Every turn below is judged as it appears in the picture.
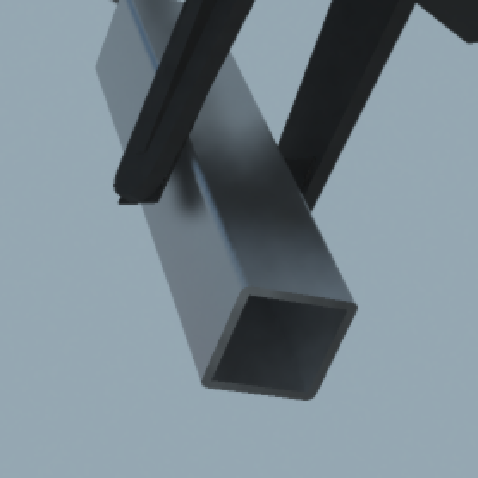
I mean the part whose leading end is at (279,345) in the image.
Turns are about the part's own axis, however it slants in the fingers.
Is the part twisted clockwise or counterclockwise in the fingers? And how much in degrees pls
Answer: Counterclockwise, 21 degrees
